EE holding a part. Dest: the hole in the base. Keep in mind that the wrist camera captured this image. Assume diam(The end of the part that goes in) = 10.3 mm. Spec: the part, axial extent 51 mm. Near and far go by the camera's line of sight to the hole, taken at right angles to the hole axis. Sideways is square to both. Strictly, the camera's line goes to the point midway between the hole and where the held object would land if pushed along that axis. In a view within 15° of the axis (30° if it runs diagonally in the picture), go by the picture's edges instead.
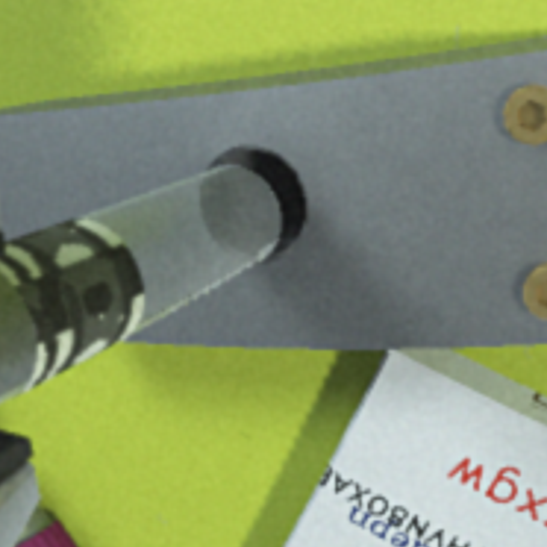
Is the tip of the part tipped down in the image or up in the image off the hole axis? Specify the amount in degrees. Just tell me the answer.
0°
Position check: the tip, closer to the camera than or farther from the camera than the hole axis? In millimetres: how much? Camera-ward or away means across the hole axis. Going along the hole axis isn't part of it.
Closer, 0.1 mm
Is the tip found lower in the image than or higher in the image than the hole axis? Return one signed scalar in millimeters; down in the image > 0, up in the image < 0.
0.2
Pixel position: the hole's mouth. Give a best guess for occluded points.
[252, 205]
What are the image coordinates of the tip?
[238, 213]
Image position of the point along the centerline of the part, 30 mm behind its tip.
[49, 299]
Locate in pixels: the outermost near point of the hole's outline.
[297, 183]
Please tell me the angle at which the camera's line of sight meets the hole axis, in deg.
30°
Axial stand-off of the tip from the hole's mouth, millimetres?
3.6 mm
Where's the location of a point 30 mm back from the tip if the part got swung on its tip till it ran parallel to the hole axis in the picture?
[48, 299]
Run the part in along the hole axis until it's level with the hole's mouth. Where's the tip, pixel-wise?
[254, 206]
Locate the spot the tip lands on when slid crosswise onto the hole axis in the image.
[236, 212]
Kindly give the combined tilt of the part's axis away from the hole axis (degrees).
0°
